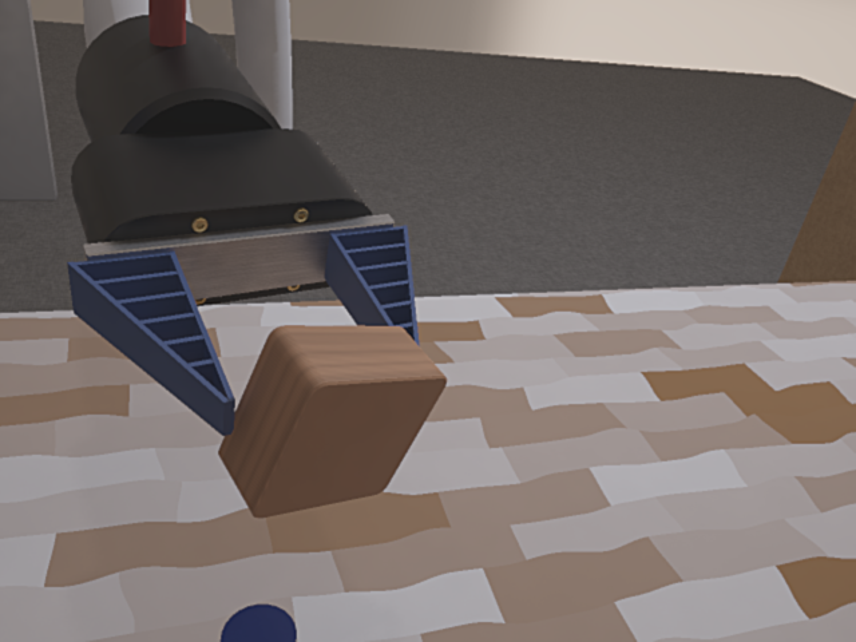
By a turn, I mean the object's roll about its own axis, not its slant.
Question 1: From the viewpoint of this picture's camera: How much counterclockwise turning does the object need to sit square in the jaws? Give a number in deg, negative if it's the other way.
18

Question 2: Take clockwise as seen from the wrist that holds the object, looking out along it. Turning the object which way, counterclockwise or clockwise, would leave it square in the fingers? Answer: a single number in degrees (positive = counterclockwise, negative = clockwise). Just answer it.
-18
